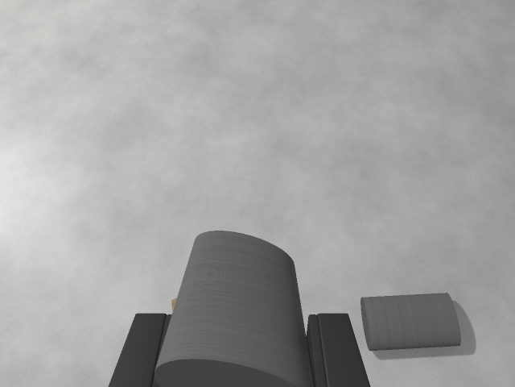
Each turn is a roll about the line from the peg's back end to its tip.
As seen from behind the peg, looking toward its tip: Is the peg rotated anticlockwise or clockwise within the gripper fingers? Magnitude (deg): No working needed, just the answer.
Clockwise, 18°

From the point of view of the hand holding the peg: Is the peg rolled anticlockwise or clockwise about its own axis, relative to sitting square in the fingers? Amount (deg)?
Clockwise, 18°
